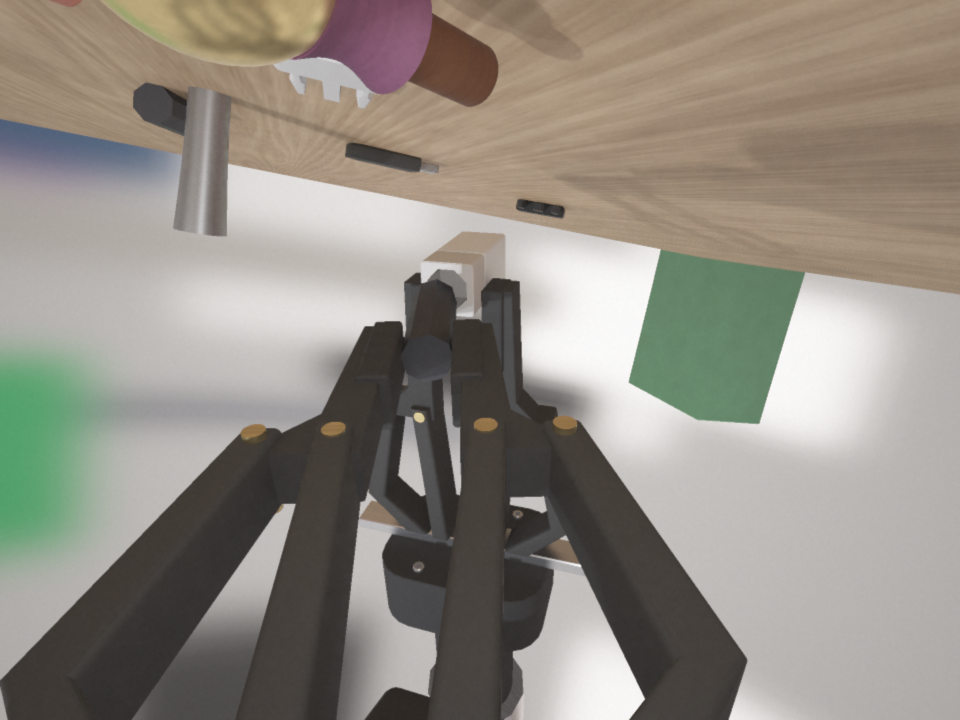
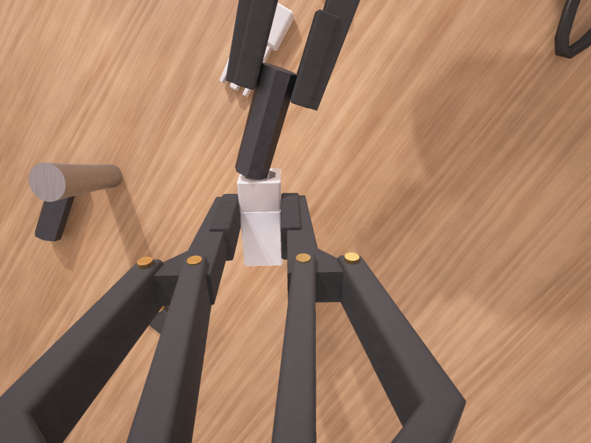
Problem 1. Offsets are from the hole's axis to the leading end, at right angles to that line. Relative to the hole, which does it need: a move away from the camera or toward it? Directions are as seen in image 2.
away
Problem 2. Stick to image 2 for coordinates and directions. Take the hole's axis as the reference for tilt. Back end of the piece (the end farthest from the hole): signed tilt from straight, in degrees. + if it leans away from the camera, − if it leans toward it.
-3°
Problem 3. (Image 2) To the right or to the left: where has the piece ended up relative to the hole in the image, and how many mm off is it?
To the left, 4 mm
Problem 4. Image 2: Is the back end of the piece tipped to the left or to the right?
right
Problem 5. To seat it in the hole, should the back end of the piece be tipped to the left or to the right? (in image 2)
left
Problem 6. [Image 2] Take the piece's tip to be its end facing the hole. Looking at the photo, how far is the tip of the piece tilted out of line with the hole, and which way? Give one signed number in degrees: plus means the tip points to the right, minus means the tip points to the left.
-18°
